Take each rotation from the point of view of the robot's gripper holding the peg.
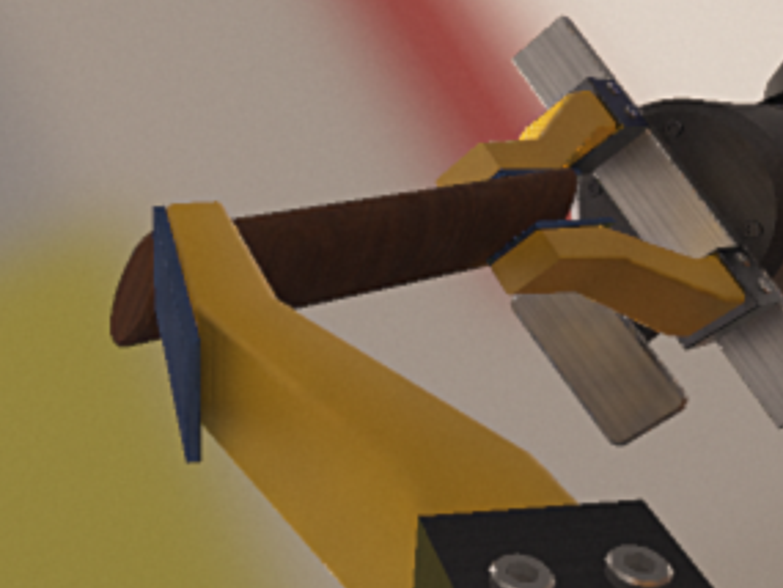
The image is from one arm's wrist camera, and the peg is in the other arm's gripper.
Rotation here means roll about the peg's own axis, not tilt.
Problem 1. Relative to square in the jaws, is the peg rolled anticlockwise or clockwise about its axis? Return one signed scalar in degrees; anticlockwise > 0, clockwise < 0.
-15
